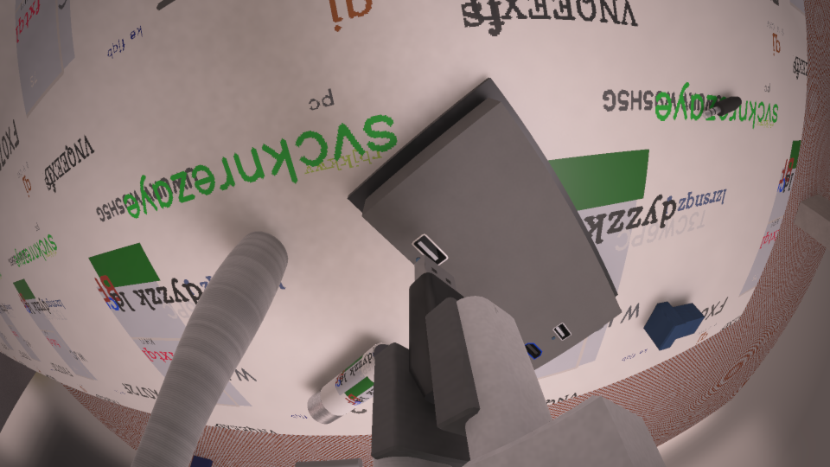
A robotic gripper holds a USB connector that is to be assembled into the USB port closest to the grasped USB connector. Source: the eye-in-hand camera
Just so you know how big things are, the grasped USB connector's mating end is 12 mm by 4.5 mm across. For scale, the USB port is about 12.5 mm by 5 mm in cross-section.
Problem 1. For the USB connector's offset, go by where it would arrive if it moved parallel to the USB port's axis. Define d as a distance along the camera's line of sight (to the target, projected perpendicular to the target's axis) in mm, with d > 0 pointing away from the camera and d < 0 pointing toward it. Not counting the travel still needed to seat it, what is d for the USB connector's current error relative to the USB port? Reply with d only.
-3.4
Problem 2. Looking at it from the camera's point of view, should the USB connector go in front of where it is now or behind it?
behind
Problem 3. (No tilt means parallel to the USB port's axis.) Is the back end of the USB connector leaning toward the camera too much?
Yes
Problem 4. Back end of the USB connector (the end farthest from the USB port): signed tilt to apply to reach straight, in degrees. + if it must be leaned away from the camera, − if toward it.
6°
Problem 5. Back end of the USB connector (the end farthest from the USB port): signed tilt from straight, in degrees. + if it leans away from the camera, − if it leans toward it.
-6°
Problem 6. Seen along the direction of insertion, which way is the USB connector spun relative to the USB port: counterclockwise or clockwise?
It's spun counterclockwise.
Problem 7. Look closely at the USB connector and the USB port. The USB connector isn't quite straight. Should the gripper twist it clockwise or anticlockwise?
clockwise
